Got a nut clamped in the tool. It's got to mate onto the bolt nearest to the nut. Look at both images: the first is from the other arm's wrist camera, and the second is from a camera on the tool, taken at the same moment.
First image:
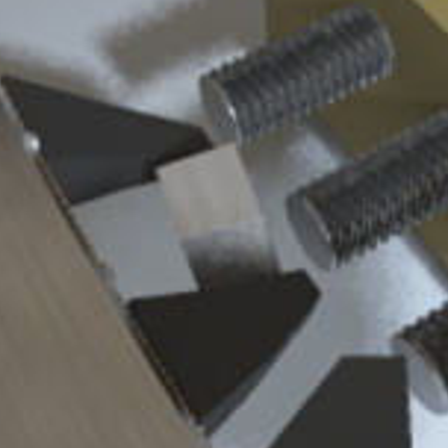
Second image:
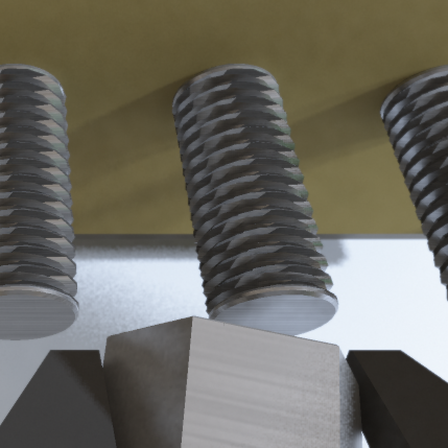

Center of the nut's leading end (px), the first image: (258, 218)
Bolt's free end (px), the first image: (307, 233)
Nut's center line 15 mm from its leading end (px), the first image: (192, 241)
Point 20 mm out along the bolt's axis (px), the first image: (225, 277)
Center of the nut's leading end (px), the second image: (231, 361)
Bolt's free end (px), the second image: (273, 319)
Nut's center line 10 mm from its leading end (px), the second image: (227, 430)
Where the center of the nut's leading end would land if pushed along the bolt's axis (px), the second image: (223, 315)
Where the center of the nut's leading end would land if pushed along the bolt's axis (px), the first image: (287, 203)
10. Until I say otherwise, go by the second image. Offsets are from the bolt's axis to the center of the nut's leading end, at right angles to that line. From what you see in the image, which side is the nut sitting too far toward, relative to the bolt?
The left
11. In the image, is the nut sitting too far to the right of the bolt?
No
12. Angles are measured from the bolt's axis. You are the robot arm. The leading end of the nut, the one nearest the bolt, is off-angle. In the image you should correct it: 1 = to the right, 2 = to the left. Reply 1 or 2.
2
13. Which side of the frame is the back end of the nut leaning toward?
Left
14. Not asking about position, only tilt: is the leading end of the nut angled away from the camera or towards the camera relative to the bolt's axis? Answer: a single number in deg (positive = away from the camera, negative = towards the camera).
0
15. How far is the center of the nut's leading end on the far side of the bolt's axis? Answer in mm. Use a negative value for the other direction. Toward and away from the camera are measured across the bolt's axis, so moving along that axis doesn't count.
-4.1
